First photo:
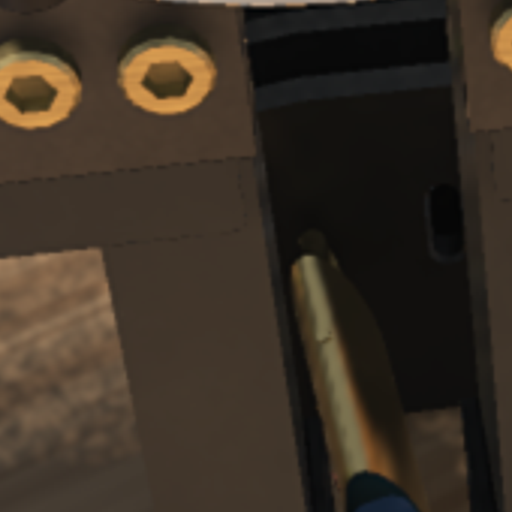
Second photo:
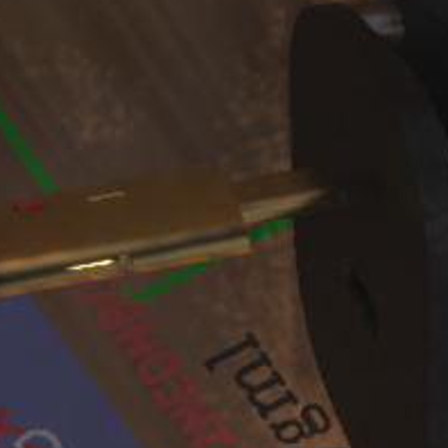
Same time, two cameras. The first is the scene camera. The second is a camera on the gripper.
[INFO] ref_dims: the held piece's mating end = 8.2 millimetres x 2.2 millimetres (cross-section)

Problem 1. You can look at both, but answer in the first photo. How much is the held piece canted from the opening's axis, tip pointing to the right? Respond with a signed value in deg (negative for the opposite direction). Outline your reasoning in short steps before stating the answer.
Tip at (322, 259)
30 mm back along its center line: (383, 492)
If it were straight, that would be at (349, 496)
The difference has a component of 34.4 px to the right
At about 12.05 px/mm, that's 34.4 / 12.05 = 2.9 mm
Its rear end leans asin(2.9 / 30) = 6° that way, so its tip points to the left
=> -6

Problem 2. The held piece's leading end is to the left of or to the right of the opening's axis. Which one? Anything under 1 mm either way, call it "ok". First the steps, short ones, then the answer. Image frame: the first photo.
Tip at (322, 259), opening at (447, 224)
Gap along the axis ≈ 1.9 mm
Pushed straight in, it lands at (320, 245)
Its miss has a component of 128.0 px to the left
Scale that way ≈ 11.0 px/mm
Offset = 128.0 / 11.0 = 11.6 mm
=> left

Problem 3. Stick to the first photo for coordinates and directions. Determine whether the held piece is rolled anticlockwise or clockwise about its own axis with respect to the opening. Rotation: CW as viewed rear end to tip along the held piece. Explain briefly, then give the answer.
Across its tip, its midline runs from (311, 263) to (333, 255)
Matched to the opening, that would run from (310, 261) to (333, 257)
So it's rolled about 14° anticlockwise
=> anticlockwise

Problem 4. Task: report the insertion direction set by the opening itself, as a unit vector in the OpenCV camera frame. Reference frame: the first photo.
[-0.20, -0.69, 0.70]

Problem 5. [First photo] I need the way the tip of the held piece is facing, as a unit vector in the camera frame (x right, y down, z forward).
[-0.29, -0.68, 0.68]

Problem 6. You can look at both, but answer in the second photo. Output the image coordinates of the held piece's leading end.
(335, 184)

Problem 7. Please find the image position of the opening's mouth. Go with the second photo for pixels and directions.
(360, 296)

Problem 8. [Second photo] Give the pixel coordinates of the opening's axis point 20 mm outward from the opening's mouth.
(147, 316)

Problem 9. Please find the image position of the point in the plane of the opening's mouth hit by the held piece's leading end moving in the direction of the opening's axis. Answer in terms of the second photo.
(356, 182)

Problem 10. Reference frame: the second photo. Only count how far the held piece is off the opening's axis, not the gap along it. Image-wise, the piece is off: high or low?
High

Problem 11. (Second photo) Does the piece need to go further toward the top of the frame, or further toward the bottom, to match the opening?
Further toward the bottom

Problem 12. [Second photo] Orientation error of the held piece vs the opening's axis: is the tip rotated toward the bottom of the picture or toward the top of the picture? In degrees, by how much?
4 degrees up

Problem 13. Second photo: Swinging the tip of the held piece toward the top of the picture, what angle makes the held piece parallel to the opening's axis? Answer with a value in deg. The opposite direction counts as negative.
-4
